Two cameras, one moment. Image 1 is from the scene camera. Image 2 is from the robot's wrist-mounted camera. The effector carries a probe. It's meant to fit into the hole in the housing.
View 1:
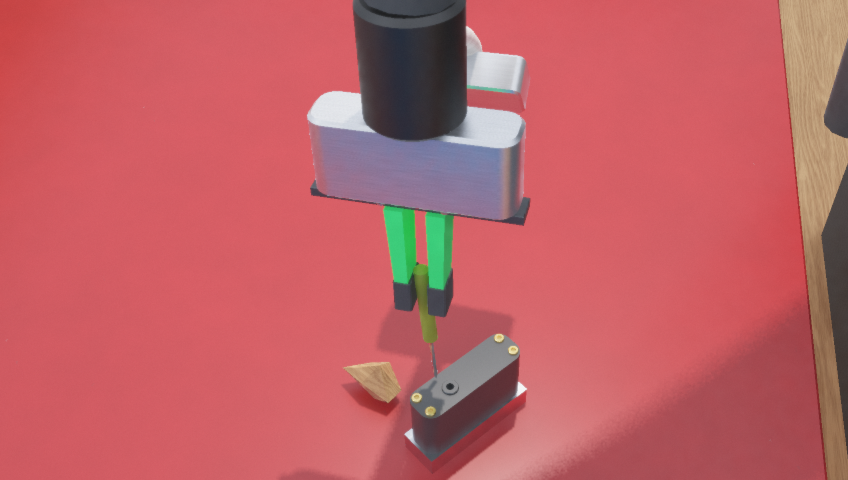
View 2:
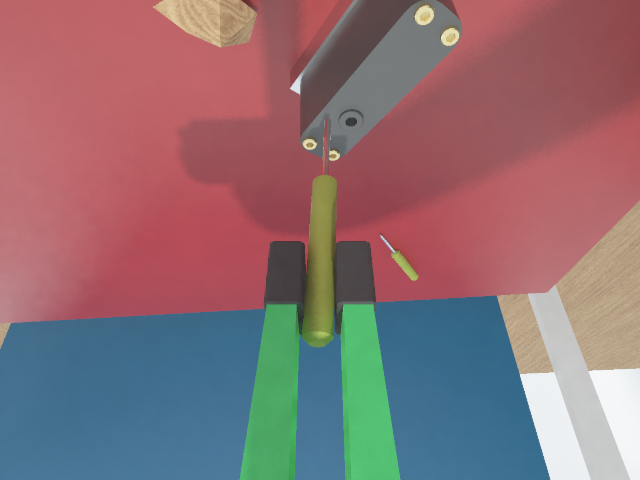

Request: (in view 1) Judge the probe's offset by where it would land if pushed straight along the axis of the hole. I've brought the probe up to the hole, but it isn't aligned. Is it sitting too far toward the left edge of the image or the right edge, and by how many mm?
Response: The left edge, 8.4 mm

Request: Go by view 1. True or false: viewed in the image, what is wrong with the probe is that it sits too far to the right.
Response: False

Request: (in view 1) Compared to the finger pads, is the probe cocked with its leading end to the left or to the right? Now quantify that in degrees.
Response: right, 2.4°

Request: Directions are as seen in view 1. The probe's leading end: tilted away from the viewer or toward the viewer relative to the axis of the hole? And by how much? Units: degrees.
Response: toward, 3.2°

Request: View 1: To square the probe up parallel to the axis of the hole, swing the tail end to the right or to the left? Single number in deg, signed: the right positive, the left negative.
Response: 3.2

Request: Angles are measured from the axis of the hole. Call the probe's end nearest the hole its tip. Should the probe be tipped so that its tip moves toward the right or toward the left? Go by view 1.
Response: Its tip should move toward the left.

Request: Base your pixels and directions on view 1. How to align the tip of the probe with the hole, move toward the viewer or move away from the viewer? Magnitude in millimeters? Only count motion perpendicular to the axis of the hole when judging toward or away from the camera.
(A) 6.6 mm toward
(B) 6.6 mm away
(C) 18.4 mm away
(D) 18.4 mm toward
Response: A

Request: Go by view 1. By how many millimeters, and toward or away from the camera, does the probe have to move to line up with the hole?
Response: 6.6 mm toward the camera.
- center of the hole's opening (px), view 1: (450, 386)
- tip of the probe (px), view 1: (436, 378)
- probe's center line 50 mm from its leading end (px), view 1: (428, 324)
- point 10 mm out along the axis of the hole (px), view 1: (449, 377)
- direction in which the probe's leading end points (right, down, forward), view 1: [0.09, 0.72, 0.69]
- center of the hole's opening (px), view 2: (351, 122)
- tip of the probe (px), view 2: (328, 115)
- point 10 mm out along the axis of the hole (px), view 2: (352, 138)
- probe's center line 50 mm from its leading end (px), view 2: (323, 208)
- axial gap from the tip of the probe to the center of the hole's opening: 0.2 mm
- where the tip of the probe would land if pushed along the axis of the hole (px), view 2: (328, 114)
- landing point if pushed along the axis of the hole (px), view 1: (436, 378)
